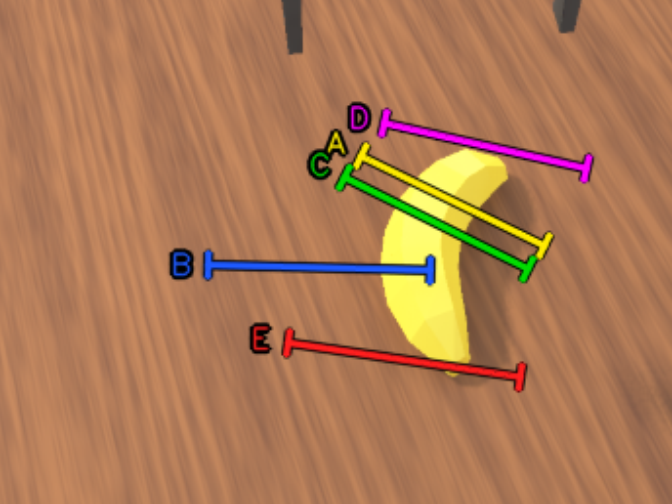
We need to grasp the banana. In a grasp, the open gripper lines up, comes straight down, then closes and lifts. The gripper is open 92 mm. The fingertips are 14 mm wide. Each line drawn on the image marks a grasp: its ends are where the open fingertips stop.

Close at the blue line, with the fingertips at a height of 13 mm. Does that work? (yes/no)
no
